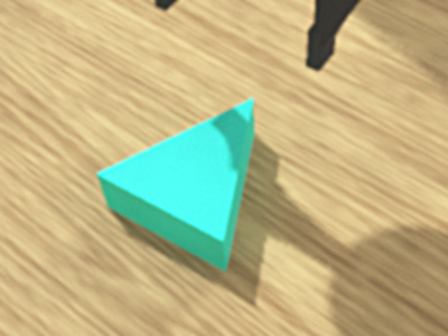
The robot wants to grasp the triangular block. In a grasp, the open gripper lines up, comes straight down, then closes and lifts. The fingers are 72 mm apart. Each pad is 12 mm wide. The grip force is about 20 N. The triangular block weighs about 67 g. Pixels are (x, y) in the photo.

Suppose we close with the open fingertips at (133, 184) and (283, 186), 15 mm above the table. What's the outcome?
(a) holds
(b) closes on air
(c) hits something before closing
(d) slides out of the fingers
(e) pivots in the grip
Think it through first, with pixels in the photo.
Way in: a finger hits the triangular block at (130, 159).
Answer: c
